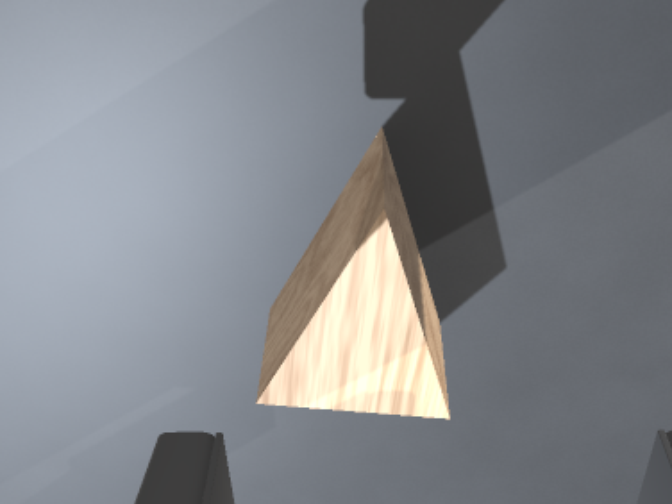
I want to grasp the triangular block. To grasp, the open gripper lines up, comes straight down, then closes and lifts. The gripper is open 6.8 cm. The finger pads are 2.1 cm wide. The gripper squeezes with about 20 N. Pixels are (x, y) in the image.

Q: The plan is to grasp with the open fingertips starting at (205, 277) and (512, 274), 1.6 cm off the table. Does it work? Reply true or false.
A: true
